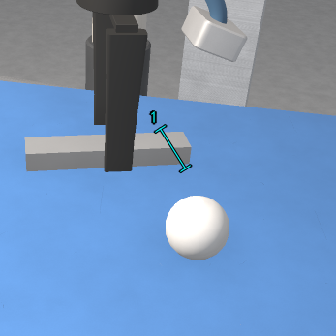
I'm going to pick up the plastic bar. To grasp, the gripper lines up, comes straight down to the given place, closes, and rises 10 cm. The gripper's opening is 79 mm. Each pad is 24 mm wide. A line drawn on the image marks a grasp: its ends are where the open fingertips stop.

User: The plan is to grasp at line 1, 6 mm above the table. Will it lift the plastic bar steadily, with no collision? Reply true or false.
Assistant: true
